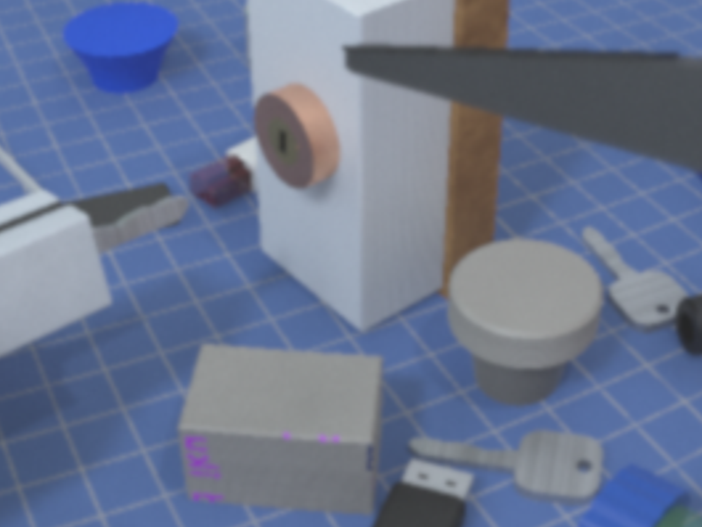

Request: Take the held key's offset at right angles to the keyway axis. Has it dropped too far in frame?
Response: Yes
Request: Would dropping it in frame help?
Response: No
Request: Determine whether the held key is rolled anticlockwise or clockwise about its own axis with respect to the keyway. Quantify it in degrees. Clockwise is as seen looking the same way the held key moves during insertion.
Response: Can't tell exactly from this view: somewhere between 9° anticlockwise and 55° anticlockwise. A closer look or another angle would help.
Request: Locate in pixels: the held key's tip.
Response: (186, 201)
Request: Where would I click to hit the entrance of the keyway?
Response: (283, 141)
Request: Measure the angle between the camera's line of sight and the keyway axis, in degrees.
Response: 61
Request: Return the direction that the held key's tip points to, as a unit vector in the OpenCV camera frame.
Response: [0.78, -0.28, 0.56]
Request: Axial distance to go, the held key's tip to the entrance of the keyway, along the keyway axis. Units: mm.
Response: 29.3 mm
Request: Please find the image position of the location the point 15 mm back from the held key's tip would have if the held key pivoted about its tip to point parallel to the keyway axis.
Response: (127, 225)
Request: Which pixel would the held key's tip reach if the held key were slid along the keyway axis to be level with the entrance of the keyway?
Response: (292, 155)
